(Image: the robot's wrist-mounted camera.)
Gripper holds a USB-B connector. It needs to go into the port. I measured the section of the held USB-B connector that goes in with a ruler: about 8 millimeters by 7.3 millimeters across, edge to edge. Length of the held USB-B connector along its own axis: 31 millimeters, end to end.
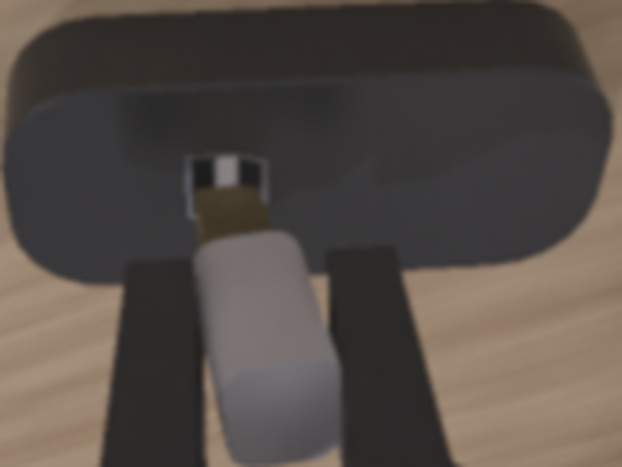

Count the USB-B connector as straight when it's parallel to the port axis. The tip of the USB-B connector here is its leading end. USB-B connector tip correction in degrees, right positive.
6
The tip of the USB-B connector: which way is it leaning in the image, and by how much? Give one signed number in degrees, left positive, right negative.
6°
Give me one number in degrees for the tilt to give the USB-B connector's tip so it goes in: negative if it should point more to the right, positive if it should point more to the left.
-6°
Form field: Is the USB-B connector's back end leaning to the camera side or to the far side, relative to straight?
The back end leans 9° to the camera side.
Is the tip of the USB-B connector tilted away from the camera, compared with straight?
Yes
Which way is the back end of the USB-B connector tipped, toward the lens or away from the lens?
Toward the lens
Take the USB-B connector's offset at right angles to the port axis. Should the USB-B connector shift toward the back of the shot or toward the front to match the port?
Toward the front
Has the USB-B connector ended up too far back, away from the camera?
Yes
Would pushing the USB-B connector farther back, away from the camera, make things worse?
Yes
